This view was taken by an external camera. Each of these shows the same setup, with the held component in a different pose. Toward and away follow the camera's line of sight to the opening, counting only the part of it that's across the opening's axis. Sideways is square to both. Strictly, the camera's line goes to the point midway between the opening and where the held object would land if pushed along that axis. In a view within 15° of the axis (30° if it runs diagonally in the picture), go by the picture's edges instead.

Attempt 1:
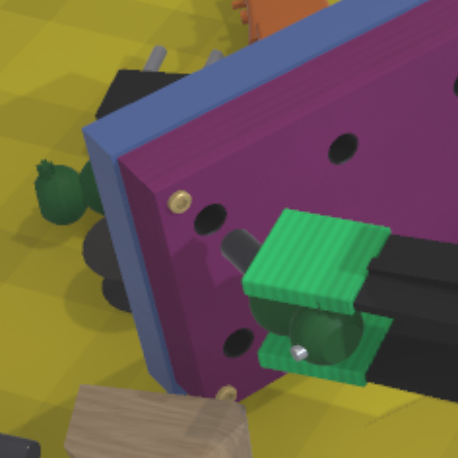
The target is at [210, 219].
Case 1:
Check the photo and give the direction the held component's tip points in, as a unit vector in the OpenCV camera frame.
[-0.66, -0.51, 0.54]

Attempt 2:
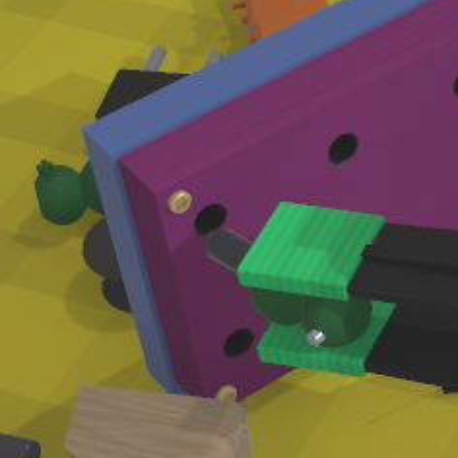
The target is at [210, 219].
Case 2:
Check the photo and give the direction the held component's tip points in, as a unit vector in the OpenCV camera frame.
[-0.80, -0.41, 0.43]

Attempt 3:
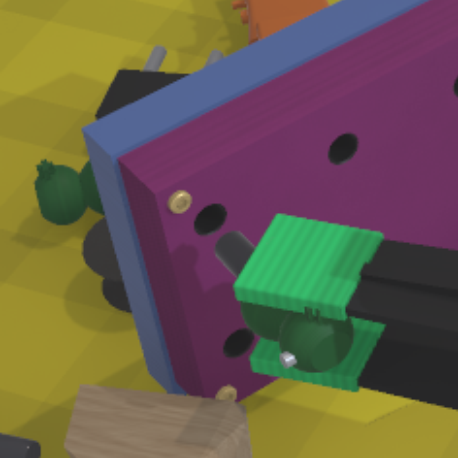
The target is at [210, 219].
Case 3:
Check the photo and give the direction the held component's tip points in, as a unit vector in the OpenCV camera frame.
[-0.64, -0.54, 0.55]

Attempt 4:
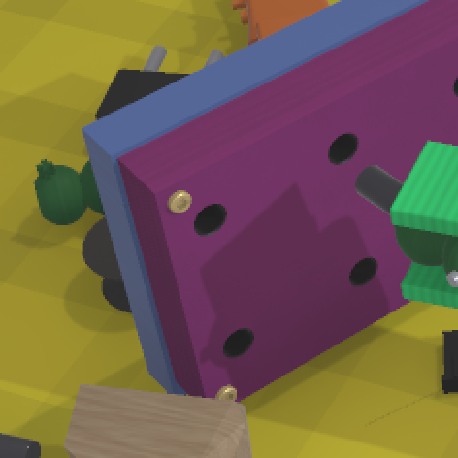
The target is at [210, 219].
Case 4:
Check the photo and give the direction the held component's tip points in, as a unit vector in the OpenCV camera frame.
[-0.74, -0.46, 0.49]
